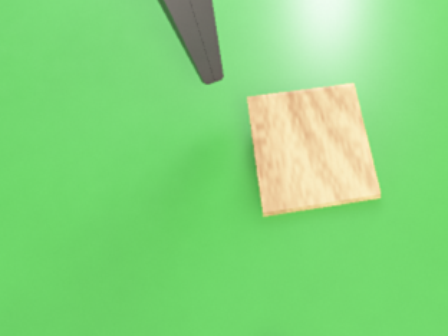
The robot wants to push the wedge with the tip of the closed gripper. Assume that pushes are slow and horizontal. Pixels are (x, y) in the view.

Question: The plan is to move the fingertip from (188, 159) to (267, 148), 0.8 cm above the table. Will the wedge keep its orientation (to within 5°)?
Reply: Yes
